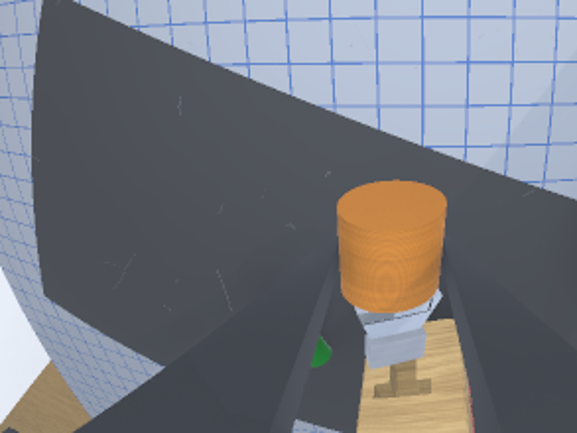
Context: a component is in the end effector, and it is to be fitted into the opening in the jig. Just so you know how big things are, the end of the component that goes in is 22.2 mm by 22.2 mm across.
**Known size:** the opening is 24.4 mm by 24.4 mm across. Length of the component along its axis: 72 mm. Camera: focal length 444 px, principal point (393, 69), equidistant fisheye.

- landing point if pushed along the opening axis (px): (399, 372)
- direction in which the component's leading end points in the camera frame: [-0.02, 0.96, 0.27]
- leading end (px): (388, 345)
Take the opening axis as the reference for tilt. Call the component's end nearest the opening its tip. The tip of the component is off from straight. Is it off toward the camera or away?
away
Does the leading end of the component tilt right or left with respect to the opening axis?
left
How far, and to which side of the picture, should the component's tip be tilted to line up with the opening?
13° to the right
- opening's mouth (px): (402, 375)
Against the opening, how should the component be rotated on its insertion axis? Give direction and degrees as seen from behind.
Clockwise 21°
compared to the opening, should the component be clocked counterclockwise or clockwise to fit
clockwise
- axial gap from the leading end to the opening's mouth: 20 mm
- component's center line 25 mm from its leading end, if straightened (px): (373, 304)
